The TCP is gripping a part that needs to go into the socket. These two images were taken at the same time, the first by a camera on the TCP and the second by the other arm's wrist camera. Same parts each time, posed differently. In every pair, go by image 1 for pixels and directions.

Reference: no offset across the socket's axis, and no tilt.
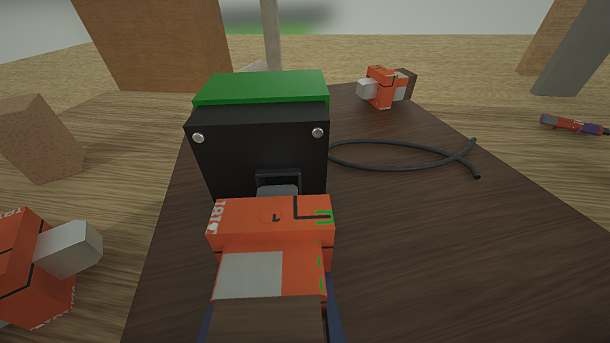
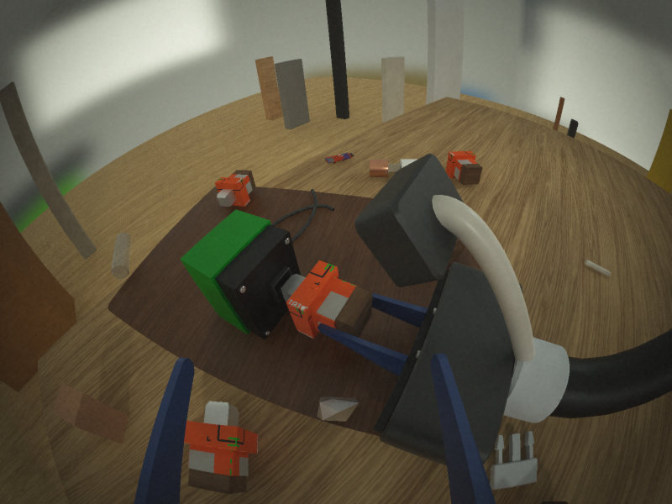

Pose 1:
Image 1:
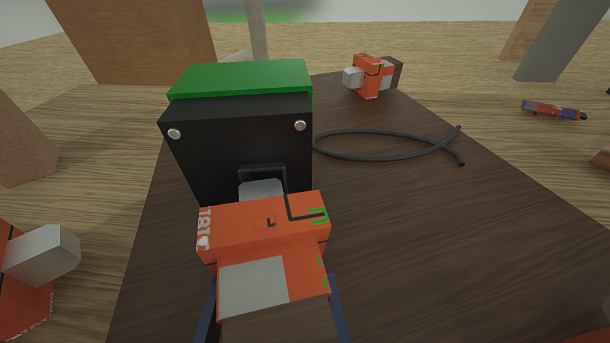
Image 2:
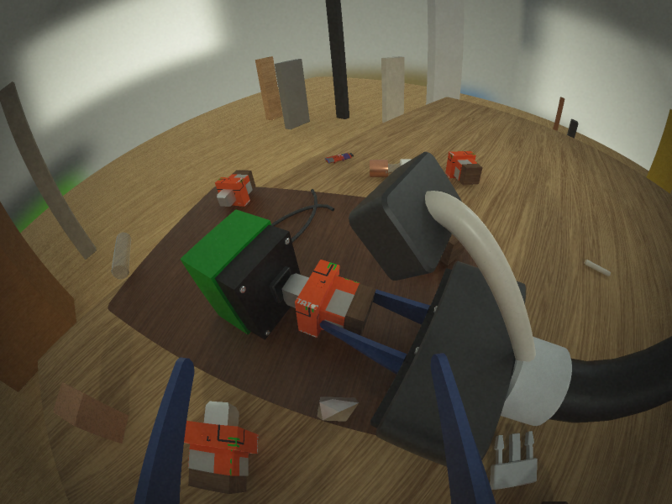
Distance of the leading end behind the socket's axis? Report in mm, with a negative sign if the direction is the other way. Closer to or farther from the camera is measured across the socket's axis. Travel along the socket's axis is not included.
-1.6
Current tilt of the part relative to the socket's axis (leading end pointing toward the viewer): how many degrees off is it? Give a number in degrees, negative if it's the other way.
5
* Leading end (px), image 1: [260, 189]
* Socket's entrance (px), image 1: [264, 185]
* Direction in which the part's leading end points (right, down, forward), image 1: [-0.22, -0.73, 0.64]

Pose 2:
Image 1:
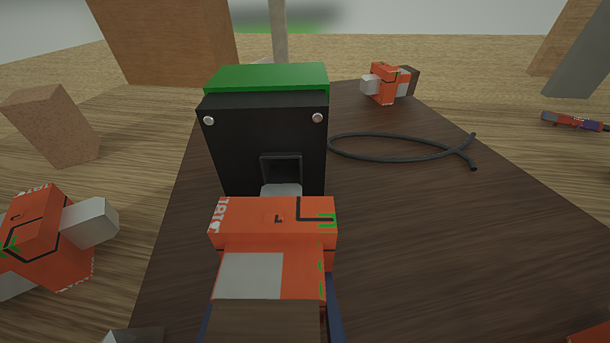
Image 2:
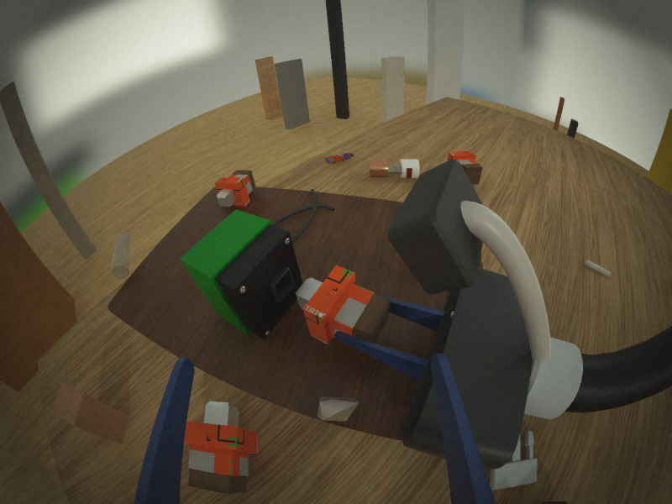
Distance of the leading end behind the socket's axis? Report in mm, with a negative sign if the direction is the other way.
-0.5
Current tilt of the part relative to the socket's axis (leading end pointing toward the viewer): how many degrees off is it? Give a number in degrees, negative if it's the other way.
2
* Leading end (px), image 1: [283, 194]
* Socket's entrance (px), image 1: [282, 172]
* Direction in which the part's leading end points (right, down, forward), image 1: [0.02, -0.67, 0.74]

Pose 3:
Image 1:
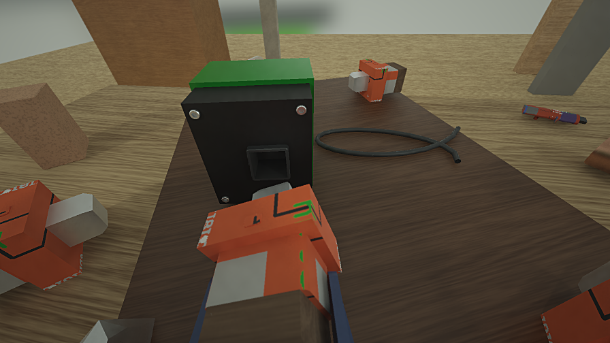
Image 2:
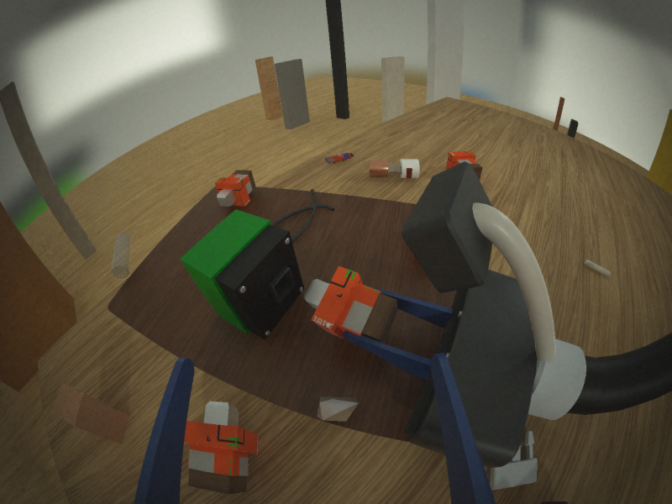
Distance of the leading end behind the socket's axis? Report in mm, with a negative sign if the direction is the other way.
1.6
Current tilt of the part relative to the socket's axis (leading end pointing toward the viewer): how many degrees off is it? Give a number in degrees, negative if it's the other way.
0
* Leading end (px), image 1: [279, 195]
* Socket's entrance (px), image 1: [269, 165]
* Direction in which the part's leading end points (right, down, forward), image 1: [-0.03, -0.65, 0.76]

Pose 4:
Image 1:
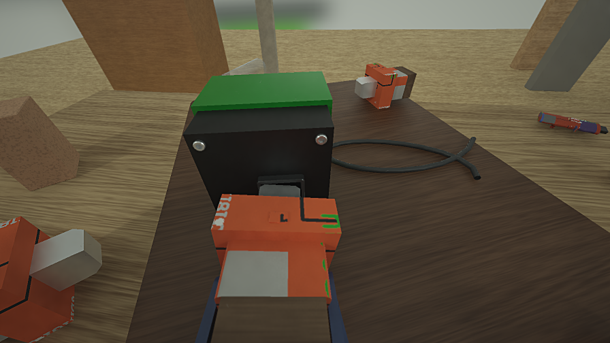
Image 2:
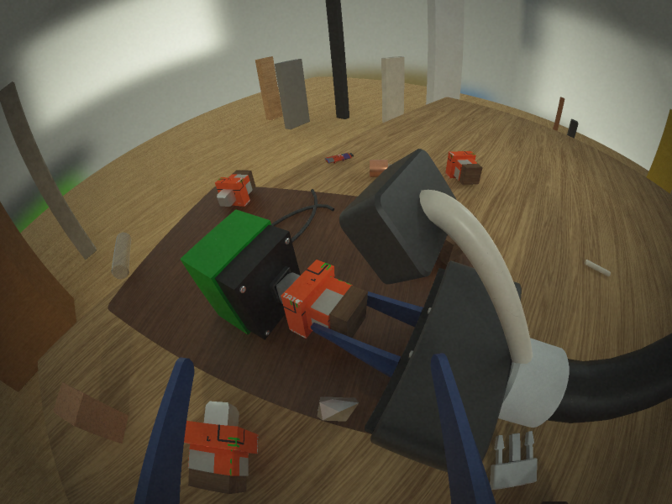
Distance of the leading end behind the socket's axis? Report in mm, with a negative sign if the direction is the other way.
-1.2
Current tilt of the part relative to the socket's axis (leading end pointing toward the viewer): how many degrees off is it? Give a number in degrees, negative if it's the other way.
-1
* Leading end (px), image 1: [279, 195]
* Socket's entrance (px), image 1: [282, 196]
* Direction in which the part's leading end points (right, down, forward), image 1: [-0.03, -0.65, 0.76]
